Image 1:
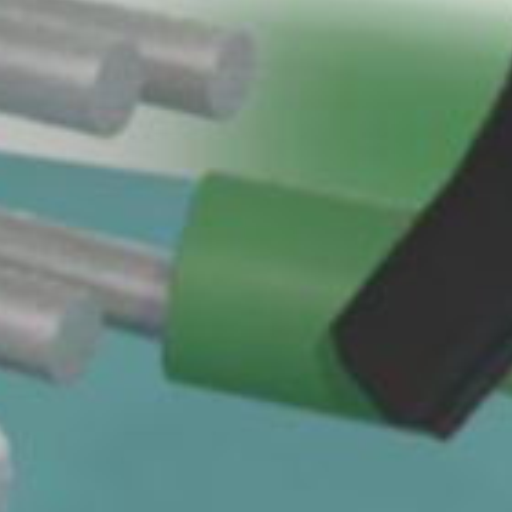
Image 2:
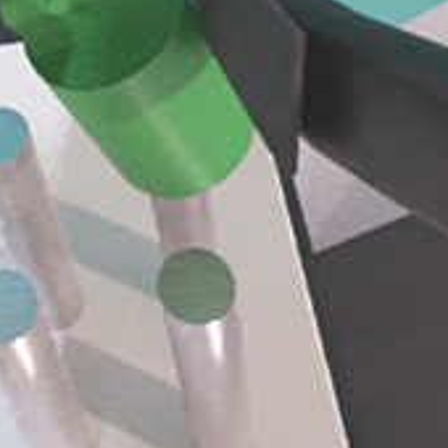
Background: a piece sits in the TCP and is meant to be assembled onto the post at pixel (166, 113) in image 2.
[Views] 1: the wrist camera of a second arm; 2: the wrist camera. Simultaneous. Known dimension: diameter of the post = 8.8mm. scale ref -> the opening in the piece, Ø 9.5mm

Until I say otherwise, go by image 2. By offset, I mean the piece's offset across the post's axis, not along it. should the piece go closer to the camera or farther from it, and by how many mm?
farther from the camera, 9 mm

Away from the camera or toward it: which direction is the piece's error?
Toward the camera.

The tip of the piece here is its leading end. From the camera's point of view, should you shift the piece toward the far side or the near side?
The far side

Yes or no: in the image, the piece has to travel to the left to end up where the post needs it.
Yes

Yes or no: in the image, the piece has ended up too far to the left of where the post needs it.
No

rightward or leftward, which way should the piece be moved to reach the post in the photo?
leftward

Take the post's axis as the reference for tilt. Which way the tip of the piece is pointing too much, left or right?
It points too much to the right.
